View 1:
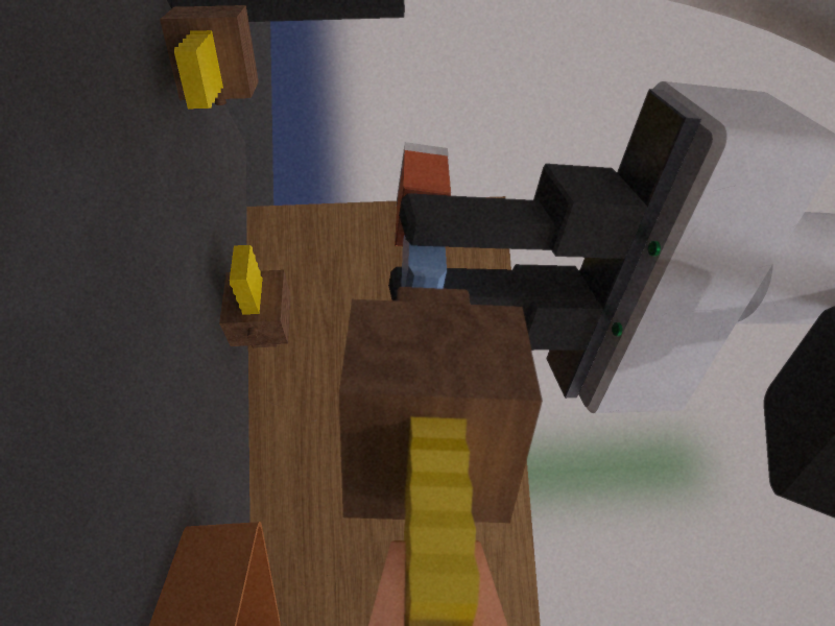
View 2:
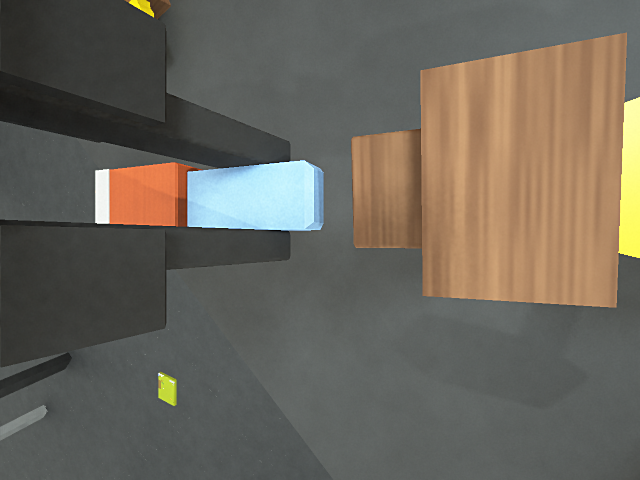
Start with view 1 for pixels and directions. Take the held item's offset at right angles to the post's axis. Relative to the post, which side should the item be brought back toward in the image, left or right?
Left
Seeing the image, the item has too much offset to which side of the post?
The right
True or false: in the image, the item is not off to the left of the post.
True
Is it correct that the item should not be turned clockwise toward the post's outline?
No
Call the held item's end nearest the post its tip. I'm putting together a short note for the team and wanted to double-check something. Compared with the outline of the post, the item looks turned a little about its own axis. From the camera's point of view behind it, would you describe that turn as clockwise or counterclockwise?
Counterclockwise
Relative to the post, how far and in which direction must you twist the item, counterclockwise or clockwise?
Twist it 5° clockwise.
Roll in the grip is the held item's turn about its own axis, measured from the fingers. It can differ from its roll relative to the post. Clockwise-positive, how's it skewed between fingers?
+3°
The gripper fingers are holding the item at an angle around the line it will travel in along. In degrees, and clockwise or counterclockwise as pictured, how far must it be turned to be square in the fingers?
3 degrees, counterclockwise
